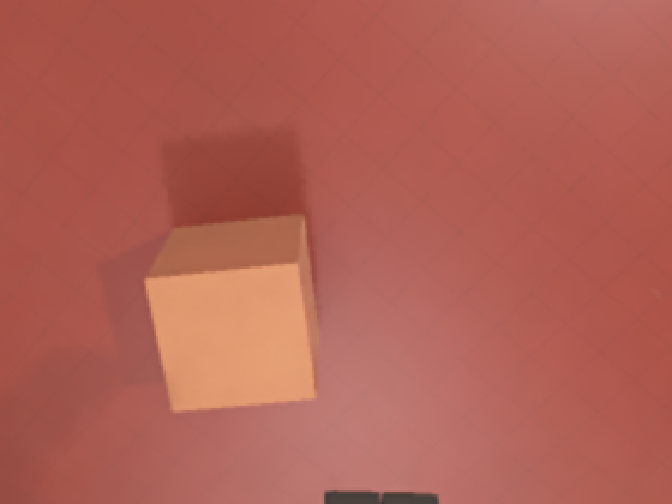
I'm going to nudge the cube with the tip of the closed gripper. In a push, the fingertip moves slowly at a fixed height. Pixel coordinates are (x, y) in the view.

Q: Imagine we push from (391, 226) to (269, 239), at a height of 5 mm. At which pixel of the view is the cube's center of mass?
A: (240, 308)

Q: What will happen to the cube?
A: It slides, and turns counterclockwise by about 10° (seen from above).
